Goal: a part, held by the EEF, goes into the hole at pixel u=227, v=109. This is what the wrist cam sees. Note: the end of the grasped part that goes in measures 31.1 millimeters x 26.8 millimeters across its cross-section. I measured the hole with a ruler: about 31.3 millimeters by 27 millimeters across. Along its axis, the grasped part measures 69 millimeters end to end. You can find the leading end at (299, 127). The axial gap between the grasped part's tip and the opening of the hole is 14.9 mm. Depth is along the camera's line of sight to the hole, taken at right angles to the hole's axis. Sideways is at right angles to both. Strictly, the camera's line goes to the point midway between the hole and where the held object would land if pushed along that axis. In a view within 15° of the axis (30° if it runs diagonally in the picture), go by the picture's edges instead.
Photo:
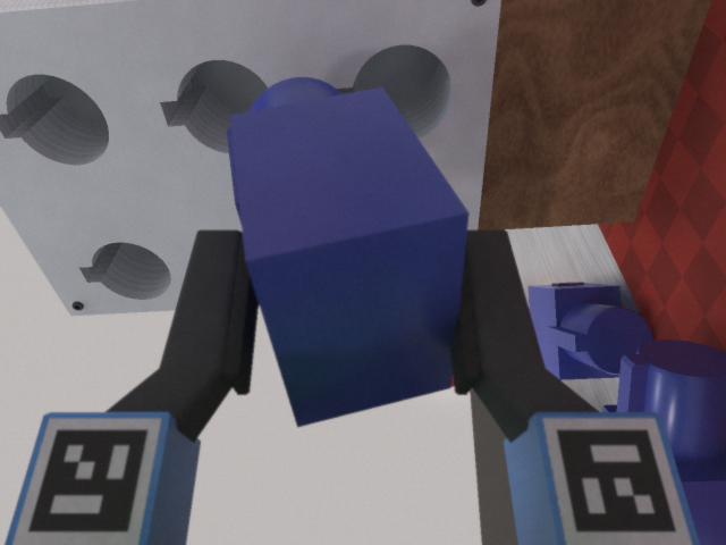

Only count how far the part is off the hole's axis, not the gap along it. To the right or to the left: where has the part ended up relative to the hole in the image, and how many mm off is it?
To the right, 19.0 mm
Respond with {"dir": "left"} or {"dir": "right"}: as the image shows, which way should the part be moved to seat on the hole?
{"dir": "left"}
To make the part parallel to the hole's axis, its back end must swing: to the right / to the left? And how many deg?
Left, 13.4 deg
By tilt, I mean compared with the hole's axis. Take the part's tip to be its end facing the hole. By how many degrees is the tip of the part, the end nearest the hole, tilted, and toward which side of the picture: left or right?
13.4° to the left
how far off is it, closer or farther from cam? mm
closer, 10.1 mm
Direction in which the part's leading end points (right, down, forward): [-0.23, -0.67, 0.70]
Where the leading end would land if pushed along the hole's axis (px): (304, 102)
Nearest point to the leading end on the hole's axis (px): (215, 135)
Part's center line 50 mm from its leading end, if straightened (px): (276, 255)
